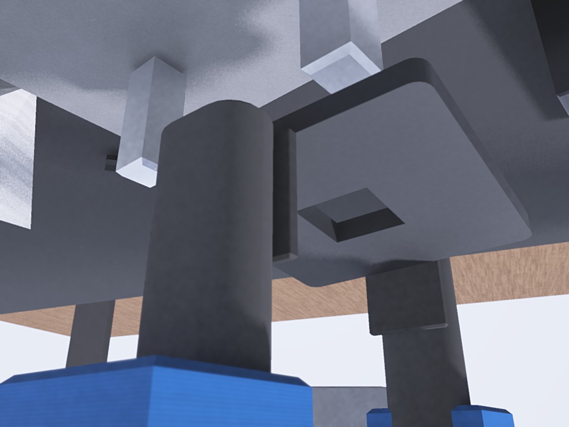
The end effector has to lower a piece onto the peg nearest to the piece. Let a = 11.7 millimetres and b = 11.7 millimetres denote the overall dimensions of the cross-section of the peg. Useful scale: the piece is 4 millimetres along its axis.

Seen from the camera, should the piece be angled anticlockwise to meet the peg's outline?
Yes

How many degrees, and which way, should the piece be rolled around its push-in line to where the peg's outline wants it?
3° counterclockwise.

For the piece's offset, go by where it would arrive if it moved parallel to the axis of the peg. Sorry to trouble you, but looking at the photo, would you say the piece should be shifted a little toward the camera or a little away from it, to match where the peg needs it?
toward

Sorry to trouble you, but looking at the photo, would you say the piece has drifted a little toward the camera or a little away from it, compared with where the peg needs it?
away

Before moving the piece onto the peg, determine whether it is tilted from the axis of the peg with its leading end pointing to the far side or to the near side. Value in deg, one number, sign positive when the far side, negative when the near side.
6

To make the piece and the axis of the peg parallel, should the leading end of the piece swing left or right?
left

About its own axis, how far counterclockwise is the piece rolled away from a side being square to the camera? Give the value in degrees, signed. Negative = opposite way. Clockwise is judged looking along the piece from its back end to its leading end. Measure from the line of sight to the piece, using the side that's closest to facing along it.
29
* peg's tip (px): (342, 76)
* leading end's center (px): (349, 196)
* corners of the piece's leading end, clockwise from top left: (155, 174), (422, 49), (530, 216), (313, 271)
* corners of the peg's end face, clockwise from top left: (310, 75), (349, 54), (375, 78), (336, 96)
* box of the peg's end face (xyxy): [310, 54, 375, 96]
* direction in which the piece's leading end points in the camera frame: [0.04, -0.86, 0.50]
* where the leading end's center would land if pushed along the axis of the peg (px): (343, 89)
